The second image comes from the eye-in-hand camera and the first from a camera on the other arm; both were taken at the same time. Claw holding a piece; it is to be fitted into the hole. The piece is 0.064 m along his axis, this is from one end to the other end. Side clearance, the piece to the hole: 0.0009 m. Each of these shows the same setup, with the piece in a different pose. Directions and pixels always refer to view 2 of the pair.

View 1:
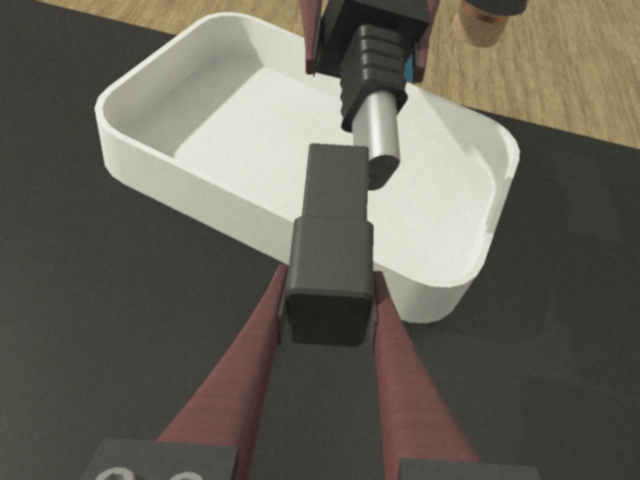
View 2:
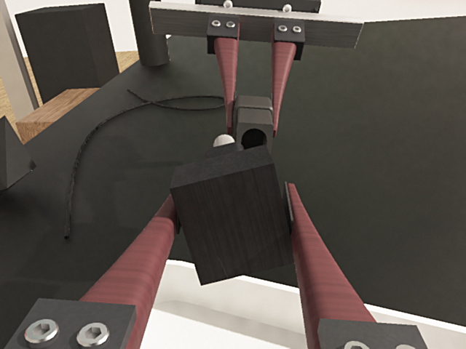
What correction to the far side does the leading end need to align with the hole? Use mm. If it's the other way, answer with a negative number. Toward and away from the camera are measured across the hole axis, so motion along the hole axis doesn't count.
-0.9

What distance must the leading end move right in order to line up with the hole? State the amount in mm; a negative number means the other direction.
10.7

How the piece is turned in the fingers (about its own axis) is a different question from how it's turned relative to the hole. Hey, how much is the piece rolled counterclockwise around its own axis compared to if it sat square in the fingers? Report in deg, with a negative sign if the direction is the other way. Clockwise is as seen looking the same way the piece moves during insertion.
17

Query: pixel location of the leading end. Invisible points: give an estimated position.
[227, 154]

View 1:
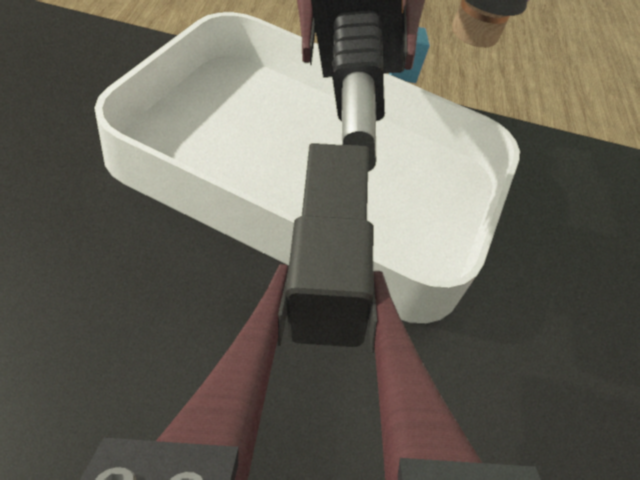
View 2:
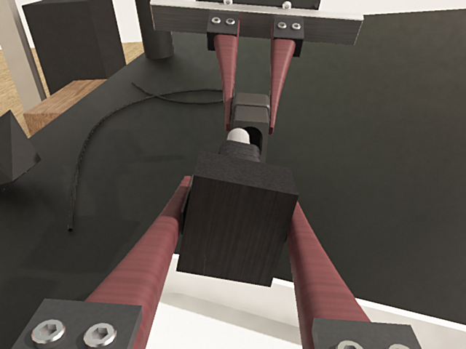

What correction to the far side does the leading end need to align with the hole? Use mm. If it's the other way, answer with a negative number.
2.3

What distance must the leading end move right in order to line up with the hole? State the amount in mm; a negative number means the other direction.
5.5

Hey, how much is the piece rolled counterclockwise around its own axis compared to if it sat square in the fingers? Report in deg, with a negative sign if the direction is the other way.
-8

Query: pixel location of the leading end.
[235, 148]

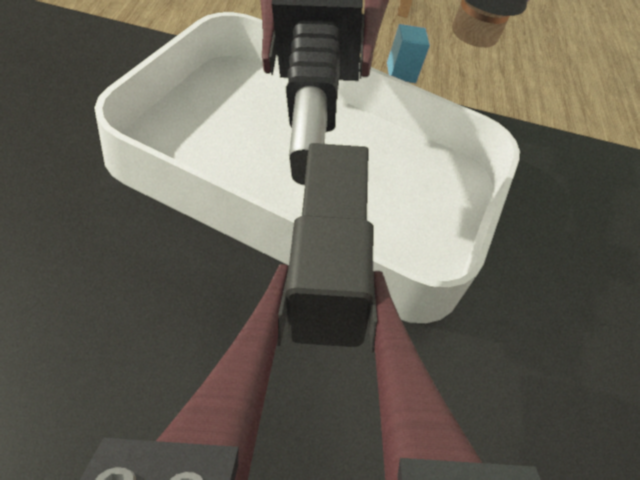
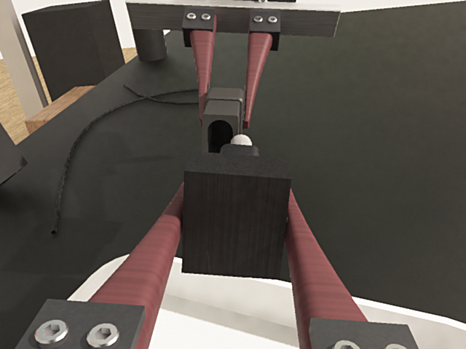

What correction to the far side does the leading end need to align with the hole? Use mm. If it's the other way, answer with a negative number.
-2.4

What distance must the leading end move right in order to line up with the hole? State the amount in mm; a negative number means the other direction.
-8.9

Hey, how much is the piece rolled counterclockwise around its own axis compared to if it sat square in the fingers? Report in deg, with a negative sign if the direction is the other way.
0

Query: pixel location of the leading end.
[240, 155]

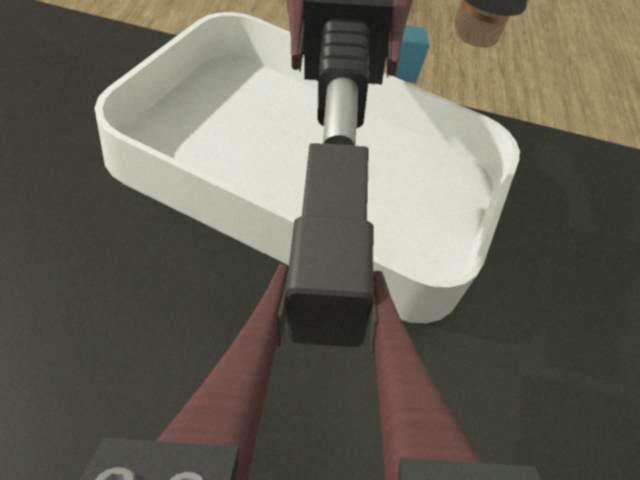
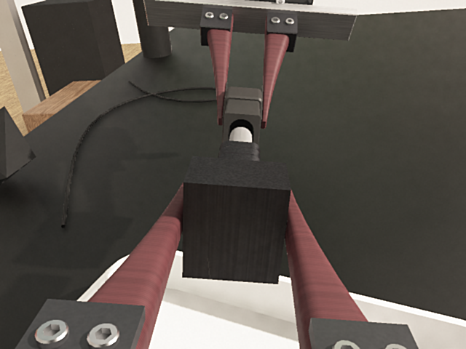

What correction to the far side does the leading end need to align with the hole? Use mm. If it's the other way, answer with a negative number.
0.0

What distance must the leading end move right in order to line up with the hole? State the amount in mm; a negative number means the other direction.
0.0

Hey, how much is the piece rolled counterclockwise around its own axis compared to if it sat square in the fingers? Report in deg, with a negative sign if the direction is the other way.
0

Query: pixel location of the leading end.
[240, 147]

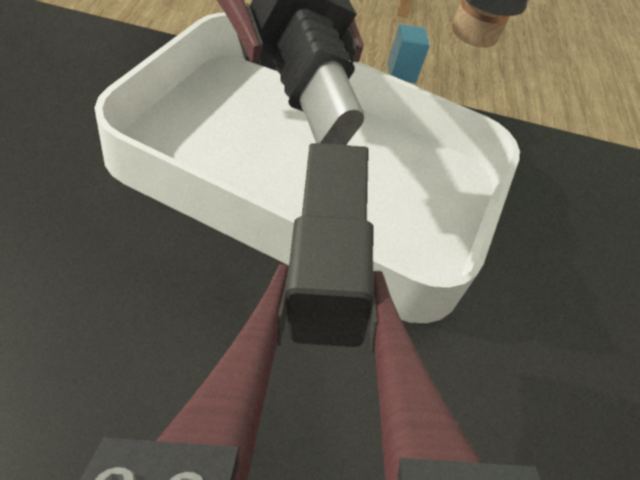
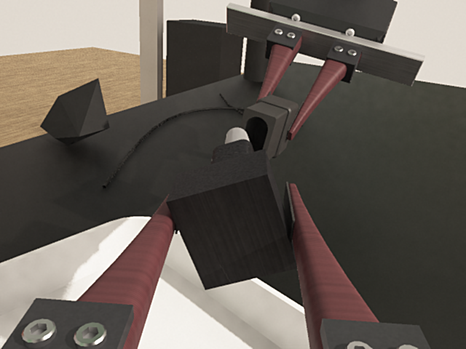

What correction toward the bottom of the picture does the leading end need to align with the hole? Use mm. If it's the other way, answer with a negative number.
-0.4

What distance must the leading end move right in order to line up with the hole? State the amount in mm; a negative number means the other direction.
0.5

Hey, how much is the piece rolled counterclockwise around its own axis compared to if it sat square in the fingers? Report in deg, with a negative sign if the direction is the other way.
22

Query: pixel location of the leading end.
[240, 147]

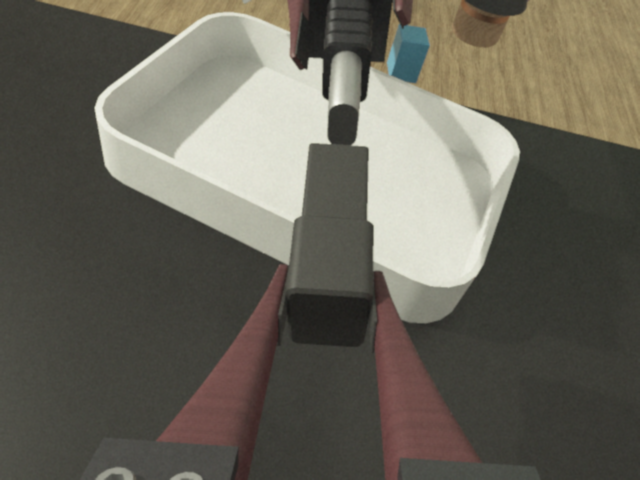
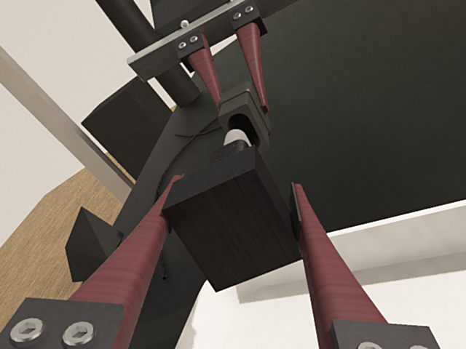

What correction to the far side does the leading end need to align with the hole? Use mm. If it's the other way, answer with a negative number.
-0.2

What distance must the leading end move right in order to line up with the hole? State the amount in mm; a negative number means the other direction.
0.6

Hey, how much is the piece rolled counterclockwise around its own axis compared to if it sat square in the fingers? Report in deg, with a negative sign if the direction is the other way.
31

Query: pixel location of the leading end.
[241, 148]
